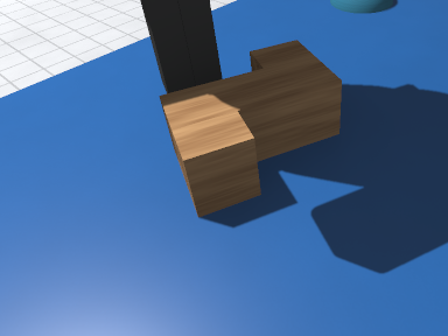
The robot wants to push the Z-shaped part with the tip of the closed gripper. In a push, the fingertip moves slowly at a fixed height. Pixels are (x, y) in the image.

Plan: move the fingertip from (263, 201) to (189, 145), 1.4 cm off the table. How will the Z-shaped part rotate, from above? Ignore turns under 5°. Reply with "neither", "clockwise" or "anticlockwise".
clockwise

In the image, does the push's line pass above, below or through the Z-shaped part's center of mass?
Below it

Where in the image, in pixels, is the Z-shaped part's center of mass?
(254, 116)

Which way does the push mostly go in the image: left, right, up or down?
left
